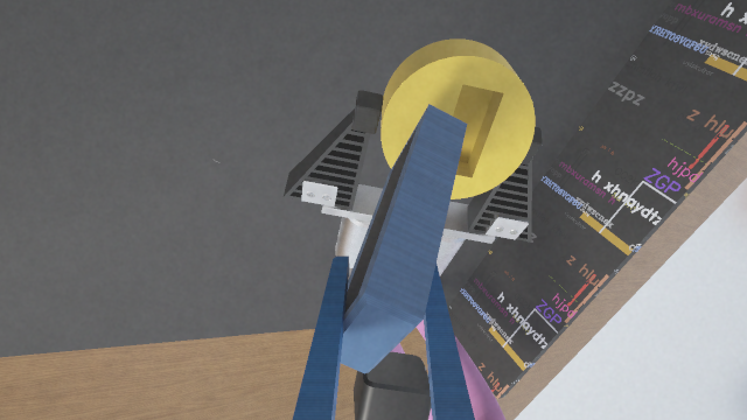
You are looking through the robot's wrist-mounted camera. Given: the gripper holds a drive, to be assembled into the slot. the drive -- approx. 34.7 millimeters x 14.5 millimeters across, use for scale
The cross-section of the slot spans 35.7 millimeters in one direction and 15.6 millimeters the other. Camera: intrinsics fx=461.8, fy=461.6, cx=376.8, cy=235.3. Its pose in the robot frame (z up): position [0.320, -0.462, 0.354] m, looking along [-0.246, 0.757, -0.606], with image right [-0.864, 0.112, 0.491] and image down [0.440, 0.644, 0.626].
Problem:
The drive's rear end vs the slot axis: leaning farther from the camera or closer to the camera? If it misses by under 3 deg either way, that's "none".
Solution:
Farther
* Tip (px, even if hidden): (426, 147)
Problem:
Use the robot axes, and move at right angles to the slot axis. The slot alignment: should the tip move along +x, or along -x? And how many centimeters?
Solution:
-x, 1.4 cm
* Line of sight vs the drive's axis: 37 deg
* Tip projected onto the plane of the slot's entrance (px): (423, 134)
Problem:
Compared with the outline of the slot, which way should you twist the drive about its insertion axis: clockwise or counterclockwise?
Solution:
Twist it counterclockwise.
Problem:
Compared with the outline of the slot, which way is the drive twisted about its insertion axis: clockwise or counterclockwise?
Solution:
It's twisted clockwise.
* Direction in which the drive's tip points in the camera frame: [0.25, -0.71, 0.66]
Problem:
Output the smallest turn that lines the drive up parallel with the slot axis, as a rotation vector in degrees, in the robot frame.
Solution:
[6, -14, -7]
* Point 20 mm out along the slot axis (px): (475, 158)
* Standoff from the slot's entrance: 1.2 cm
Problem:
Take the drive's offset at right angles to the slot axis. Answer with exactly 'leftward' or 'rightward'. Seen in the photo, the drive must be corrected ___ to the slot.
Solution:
rightward
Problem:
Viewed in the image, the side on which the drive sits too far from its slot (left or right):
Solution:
Left
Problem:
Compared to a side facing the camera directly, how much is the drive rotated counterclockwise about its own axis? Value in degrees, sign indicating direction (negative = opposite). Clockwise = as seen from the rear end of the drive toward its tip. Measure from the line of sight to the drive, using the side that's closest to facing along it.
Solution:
-12
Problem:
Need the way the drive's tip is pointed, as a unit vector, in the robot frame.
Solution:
[-0.69, 0.07, -0.72]
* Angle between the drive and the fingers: 18 deg
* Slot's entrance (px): (467, 134)
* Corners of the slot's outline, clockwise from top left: (462, 84), (504, 93), (472, 177), (435, 170)
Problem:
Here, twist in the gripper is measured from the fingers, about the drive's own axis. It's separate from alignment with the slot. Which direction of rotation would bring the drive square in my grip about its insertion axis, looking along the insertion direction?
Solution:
Counterclockwise
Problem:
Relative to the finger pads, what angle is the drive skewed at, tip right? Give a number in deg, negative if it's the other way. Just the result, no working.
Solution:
14
